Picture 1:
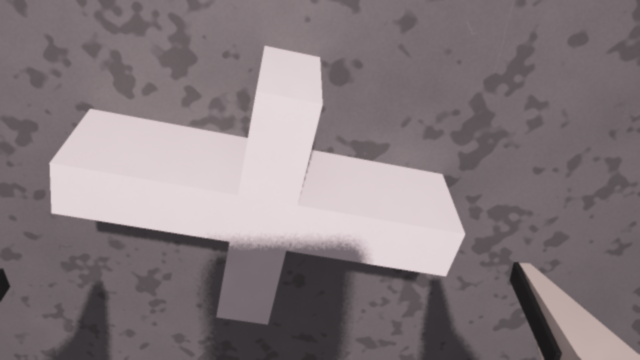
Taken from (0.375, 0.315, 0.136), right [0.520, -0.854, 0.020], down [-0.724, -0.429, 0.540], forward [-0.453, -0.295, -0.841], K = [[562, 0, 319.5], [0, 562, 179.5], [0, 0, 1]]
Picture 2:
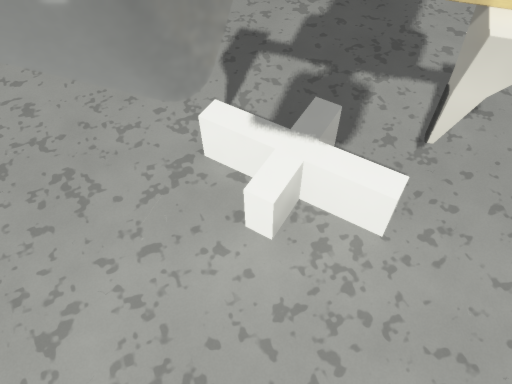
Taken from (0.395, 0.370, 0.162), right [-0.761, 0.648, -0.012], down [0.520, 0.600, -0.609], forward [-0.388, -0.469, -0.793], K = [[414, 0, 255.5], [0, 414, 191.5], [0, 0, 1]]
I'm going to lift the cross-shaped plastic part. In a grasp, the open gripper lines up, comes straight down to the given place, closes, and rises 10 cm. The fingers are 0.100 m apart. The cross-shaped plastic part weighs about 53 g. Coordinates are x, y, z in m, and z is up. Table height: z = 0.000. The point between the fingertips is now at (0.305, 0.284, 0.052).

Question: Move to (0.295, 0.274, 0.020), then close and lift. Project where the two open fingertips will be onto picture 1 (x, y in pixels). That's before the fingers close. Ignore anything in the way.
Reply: (95, 231) and (480, 227)

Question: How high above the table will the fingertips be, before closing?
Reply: 0.020 m

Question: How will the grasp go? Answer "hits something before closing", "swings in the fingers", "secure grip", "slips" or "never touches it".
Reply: secure grip

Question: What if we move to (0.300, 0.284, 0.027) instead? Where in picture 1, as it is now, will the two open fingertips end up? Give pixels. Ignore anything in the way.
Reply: (50, 215) and (466, 211)

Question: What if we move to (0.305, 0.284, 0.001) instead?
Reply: (90, 149) and (454, 146)

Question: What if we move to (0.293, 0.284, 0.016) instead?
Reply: (57, 210) and (439, 206)

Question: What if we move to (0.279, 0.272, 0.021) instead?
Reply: (80, 275) and (448, 270)

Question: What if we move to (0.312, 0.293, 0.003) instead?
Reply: (65, 115) and (448, 112)

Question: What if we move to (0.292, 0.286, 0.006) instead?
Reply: (62, 189) and (425, 185)
